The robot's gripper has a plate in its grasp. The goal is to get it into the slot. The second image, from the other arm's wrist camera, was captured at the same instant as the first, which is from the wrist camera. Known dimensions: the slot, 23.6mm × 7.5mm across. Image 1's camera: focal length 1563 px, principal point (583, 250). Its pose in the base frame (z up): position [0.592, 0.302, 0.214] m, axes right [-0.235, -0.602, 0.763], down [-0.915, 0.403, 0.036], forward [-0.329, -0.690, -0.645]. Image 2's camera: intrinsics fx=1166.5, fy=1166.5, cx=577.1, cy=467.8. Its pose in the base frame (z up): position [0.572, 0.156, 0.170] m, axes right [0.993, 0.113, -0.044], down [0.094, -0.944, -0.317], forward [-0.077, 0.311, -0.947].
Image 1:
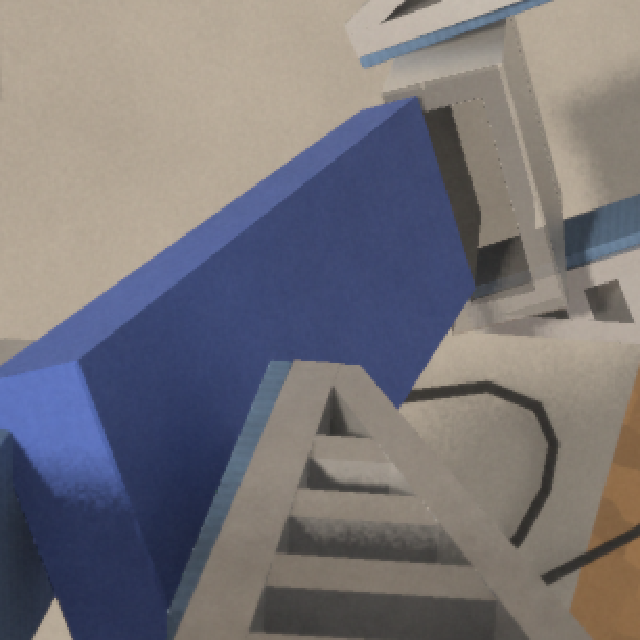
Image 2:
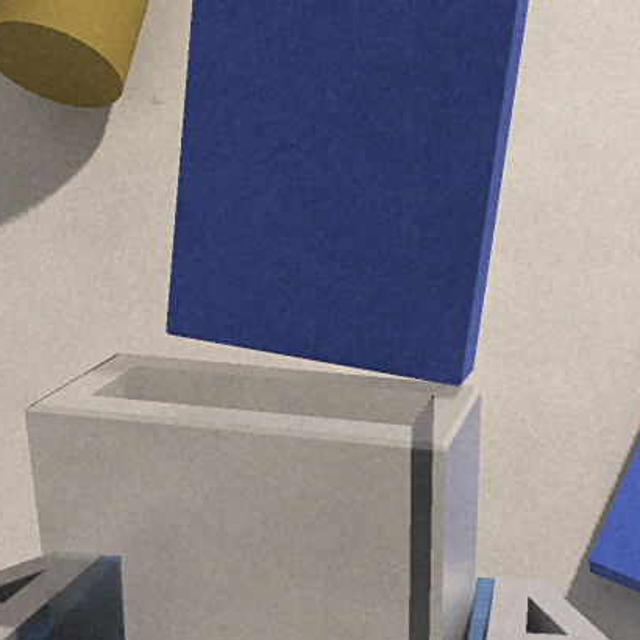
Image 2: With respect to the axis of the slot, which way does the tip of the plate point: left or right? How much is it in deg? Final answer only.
8 degrees left
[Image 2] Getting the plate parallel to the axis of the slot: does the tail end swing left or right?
Left
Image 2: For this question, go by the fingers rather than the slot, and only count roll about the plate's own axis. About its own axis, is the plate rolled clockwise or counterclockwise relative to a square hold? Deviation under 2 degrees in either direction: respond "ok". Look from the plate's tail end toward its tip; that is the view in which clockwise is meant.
Counterclockwise
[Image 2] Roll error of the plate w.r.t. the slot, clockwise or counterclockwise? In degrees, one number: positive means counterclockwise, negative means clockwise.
+2
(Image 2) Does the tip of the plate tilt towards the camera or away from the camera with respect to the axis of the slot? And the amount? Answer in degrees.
5 degrees towards
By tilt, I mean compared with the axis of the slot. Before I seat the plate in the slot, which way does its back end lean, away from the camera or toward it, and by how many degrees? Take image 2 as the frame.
Away from the camera, by 5 degrees.
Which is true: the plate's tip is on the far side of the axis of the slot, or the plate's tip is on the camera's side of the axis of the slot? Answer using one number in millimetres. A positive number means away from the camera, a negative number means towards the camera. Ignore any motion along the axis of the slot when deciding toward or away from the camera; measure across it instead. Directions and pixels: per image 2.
+4.8
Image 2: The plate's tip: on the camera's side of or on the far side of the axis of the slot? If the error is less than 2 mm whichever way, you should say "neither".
Far side
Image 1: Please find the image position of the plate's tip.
(419, 199)
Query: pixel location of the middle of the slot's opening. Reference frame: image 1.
(477, 204)
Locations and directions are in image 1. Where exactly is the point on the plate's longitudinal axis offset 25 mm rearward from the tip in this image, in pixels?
(362, 260)
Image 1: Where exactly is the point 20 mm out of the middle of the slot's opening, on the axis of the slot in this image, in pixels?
(470, 263)
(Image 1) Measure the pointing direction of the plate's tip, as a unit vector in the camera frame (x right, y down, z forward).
[0.12, -0.27, 0.96]
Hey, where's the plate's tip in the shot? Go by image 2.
(324, 354)
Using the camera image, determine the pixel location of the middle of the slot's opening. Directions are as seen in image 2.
(267, 394)
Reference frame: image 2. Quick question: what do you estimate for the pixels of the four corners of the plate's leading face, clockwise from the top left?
(165, 334), (197, 323), (472, 372), (460, 387)
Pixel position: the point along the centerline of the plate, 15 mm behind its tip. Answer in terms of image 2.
(347, 159)
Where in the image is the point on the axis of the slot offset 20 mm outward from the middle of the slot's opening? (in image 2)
(256, 115)
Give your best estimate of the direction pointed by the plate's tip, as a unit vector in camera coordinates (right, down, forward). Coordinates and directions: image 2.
[-0.17, 0.95, 0.26]
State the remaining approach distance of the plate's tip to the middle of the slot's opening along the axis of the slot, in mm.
1.6 mm
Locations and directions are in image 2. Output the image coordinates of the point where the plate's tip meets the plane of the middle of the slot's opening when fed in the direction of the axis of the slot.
(324, 374)
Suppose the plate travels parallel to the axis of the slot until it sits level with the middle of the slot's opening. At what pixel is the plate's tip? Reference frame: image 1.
(420, 195)
